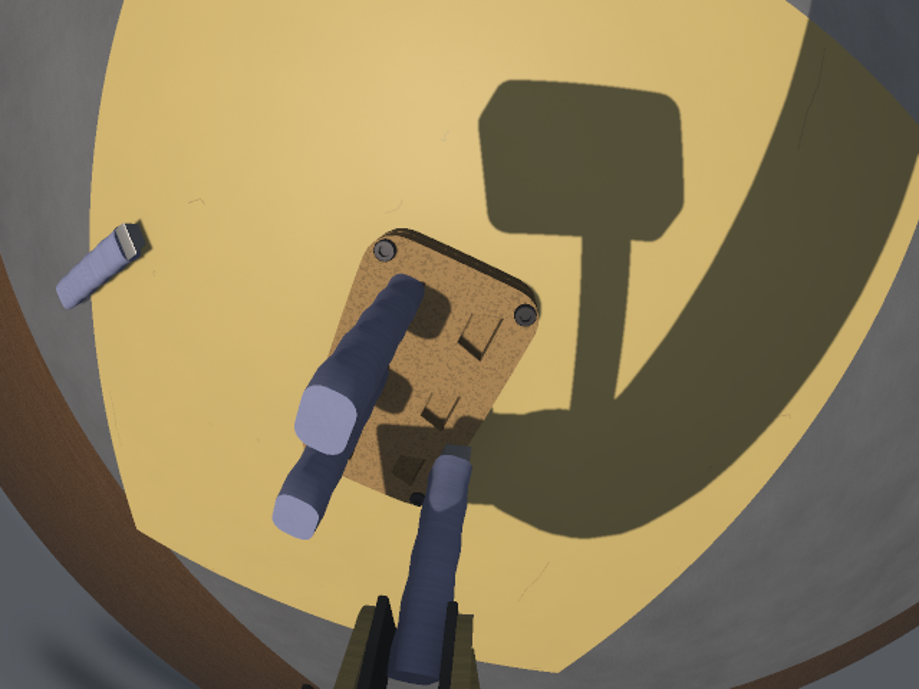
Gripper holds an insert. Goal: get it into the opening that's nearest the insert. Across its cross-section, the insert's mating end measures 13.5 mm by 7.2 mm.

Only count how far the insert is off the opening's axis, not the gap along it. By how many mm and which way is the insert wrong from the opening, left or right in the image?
7.4 mm right
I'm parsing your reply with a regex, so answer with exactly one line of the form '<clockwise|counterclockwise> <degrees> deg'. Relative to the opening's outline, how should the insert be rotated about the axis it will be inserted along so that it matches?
clockwise 4 deg
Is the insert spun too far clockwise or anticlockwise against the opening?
anticlockwise
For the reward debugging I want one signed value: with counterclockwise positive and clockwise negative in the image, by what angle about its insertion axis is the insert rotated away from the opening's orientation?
4°
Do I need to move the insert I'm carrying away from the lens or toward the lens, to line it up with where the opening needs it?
I need to move it toward the lens.
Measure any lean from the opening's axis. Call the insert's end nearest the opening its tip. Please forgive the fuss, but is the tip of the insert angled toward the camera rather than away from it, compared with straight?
Yes
